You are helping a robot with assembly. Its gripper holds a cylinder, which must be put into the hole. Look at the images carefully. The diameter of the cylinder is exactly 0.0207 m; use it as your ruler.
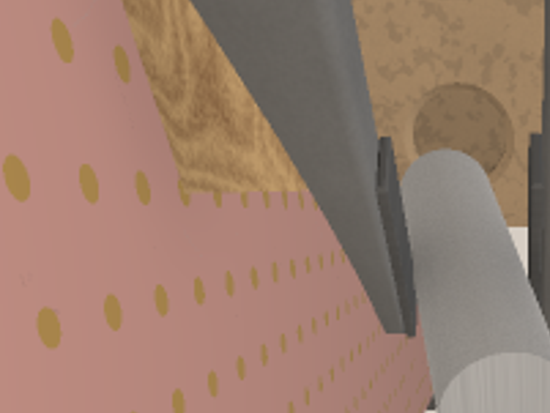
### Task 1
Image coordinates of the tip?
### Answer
(445, 196)
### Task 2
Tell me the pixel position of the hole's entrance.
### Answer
(459, 141)
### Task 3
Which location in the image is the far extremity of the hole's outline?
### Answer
(455, 186)
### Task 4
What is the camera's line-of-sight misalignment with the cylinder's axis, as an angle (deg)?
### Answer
22°
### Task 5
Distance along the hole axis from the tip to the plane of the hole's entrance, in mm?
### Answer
25.2 mm
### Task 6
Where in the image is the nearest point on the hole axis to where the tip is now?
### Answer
(456, 190)
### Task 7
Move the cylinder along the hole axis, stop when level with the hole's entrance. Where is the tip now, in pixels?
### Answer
(449, 147)
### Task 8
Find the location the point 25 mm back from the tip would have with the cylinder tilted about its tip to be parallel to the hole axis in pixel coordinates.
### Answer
(440, 255)
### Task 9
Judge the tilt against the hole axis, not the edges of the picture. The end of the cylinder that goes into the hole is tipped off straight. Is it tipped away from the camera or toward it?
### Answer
away
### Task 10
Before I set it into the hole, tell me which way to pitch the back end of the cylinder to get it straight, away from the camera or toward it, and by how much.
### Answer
Away from the camera by 6°
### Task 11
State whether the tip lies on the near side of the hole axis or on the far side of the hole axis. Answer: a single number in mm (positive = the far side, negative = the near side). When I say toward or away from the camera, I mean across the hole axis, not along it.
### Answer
1.9
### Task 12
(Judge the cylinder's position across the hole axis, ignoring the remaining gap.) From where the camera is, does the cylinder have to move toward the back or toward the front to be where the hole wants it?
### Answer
front
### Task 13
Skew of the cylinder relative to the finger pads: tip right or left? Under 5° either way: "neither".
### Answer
Left
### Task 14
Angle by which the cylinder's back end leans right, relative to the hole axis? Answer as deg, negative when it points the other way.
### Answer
8
